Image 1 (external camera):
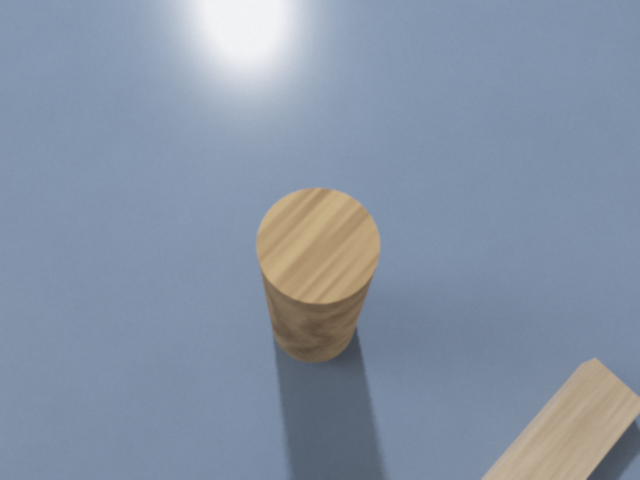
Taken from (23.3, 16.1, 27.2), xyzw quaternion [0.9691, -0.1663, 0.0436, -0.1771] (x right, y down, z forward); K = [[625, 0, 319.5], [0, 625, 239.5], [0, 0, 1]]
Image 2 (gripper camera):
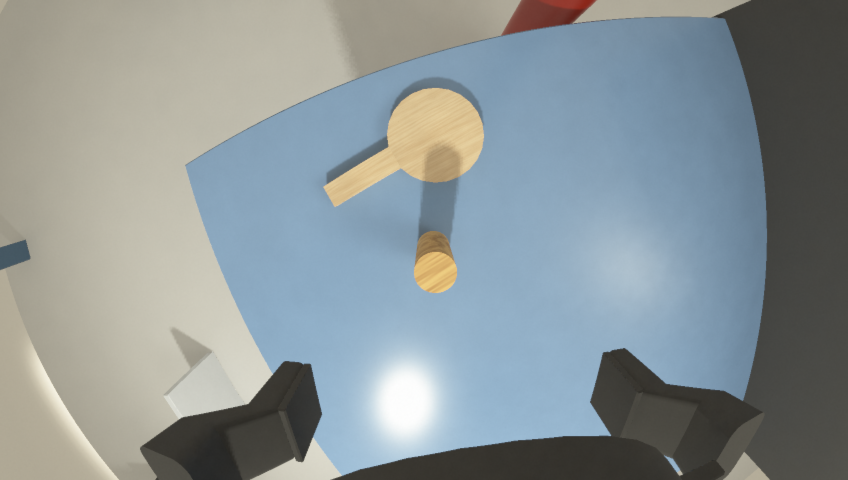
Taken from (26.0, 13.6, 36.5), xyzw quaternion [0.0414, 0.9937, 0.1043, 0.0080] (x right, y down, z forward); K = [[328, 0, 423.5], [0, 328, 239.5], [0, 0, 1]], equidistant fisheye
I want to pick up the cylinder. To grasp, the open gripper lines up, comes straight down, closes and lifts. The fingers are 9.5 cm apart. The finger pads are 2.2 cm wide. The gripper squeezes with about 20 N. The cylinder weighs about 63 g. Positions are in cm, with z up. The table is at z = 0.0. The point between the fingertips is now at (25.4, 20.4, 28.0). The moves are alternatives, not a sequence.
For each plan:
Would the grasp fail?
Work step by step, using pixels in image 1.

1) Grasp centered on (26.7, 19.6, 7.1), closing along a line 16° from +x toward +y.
Open fingertips: (244, 424) and (474, 255)
Their height above the table: 7.1 cm
Way in: clear.
The fingers overlap it by 2.7 cm from their tips.
They meet a corner or a slope.
That's too steep for friction to hold.
Answer: Yes.

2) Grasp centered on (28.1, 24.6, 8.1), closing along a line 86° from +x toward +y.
Open fingertips: (315, 67) and (398, 310)
Their height above the table: 8.1 cm
Way in: clear.
The fingers overlap it by 1.6 cm from their tips.
They only catch its edge, so the first finger pushes it aside.
Answer: Yes.

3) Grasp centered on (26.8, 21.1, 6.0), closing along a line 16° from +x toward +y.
Open fingertips: (234, 380) and (450, 227)
Their height above the table: 6.0 cm
Way in: clear.
The fingers overlap it by 3.7 cm from their tips.
Width at the pads: 3.7 cm
Once gripped, the pads press on it about 5° from head-on.
Weight: about 63 g
Center of mass: (315, 289), 1.2 cm horizontally from the middle of where it's gripped
The pads can hold that.
Answer: No.

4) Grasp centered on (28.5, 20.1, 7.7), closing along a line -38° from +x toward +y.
Open fingertips: (275, 254) and (557, 344)
Their height above the table: 7.7 cm
Way in: a finger hits the cylinder at (276, 203).
Answer: Yes.

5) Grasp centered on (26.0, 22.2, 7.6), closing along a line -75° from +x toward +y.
Open fingertips: (242, 159) and (404, 386)
Their height above the table: 7.6 cm
Way in: clear.
The fingers overlap it by 2.1 cm from their tips.
Width at the pads: 3.6 cm
Once gripped, the pads press on it head-on.
Weight: about 63 g
Center of mass: (315, 289), 0.1 cm horizontally from the middle of where it's gripped
The pads can hold that.
Answer: No.
